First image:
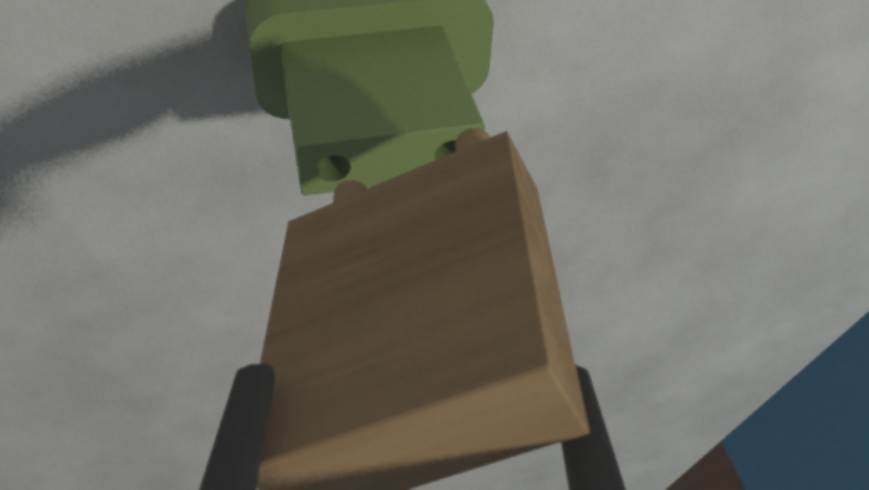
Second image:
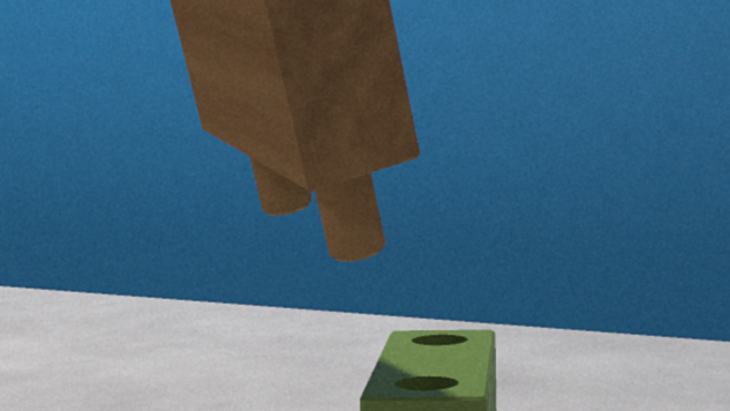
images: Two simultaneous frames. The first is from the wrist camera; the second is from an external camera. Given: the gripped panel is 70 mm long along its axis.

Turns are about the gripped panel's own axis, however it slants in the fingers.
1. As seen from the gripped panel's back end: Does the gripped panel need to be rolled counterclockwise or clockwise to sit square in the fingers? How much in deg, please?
Clockwise, 27°

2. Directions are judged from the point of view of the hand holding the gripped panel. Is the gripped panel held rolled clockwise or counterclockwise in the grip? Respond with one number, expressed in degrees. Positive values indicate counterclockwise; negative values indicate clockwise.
27
